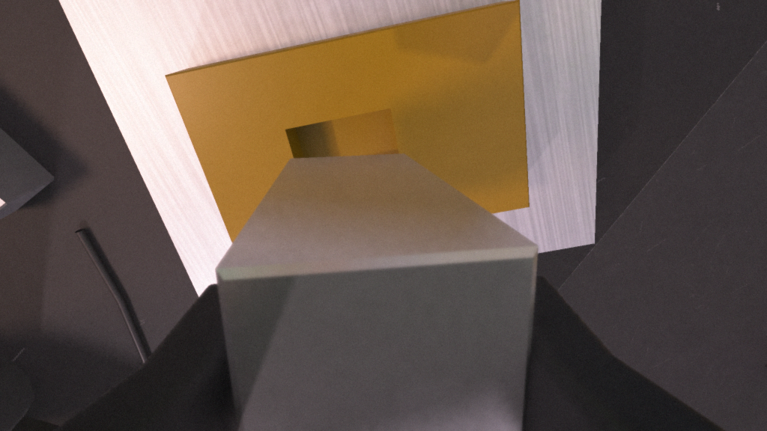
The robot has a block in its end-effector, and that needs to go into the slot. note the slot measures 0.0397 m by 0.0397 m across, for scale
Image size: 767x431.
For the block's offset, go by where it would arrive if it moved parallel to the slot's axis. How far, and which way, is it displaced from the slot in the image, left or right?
2.2 mm right

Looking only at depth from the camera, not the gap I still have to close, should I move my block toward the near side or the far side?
Toward the far side.

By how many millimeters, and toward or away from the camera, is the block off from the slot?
0.8 mm toward the camera.

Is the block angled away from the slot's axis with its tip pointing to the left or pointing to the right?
Left

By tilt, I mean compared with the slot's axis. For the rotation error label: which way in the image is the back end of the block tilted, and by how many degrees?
Right, 4°

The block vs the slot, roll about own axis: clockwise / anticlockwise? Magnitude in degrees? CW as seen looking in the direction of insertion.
10° clockwise

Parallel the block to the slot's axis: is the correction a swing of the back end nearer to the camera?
No

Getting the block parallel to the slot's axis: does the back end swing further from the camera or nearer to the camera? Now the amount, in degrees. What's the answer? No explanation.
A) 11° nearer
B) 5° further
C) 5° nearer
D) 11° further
D

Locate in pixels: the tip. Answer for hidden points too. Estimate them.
(350, 210)

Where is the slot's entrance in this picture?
(349, 169)

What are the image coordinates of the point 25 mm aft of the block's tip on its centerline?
(355, 235)

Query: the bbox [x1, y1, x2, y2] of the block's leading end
[293, 156, 402, 262]

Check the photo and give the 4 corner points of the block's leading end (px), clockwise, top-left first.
(293, 161), (400, 156), (402, 255), (302, 262)

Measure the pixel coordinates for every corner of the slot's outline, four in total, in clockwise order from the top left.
(285, 129), (390, 108), (408, 205), (313, 223)

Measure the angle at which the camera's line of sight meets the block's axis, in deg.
15

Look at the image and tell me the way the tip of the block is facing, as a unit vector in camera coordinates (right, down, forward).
[-0.12, -0.26, 0.96]

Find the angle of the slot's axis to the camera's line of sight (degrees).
20

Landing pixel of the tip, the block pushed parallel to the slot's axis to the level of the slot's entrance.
(355, 168)
